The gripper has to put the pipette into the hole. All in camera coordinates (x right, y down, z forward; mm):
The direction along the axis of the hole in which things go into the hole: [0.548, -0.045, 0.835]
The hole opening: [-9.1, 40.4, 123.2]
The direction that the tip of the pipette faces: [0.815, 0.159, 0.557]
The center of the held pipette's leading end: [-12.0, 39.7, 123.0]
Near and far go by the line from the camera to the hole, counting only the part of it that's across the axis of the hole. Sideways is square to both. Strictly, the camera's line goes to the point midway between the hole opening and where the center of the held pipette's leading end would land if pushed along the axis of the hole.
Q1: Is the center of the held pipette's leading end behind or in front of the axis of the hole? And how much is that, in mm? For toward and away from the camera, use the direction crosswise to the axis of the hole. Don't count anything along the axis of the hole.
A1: 1.6 mm behind

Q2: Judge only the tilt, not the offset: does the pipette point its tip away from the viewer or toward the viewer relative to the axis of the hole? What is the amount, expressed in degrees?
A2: 14 degrees toward

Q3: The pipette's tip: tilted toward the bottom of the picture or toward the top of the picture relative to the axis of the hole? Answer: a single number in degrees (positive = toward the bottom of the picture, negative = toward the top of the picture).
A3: 21

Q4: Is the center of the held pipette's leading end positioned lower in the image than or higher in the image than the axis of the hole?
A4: higher
